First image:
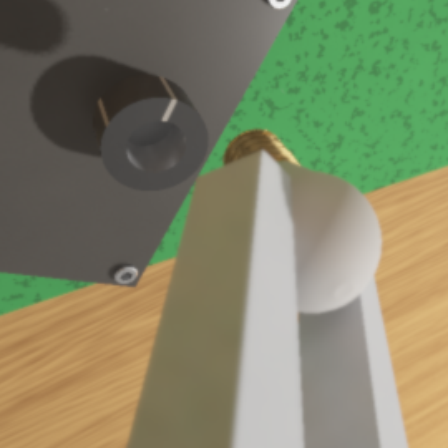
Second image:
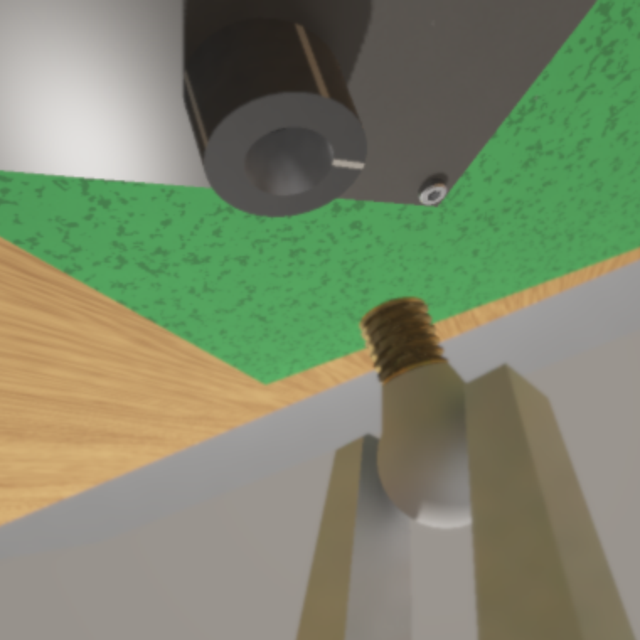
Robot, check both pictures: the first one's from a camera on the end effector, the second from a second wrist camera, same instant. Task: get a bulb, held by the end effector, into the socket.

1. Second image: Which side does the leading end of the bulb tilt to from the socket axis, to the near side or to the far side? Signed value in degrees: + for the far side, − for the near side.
+1

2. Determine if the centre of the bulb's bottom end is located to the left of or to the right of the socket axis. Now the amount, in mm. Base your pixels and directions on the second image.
right, 7 mm

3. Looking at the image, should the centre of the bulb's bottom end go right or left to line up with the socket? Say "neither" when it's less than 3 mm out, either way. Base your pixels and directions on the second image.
left

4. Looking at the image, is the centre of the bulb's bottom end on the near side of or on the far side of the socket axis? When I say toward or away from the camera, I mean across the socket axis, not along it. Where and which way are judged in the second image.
far side
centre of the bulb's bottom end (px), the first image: (251, 155)
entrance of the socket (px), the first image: (157, 147)
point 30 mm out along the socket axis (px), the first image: (196, 232)
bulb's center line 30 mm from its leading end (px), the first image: (324, 262)
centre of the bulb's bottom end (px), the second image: (392, 314)
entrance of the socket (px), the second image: (290, 163)
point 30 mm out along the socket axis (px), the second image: (353, 350)
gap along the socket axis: 21 mm
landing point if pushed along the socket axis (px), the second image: (353, 206)
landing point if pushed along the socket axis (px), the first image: (216, 105)
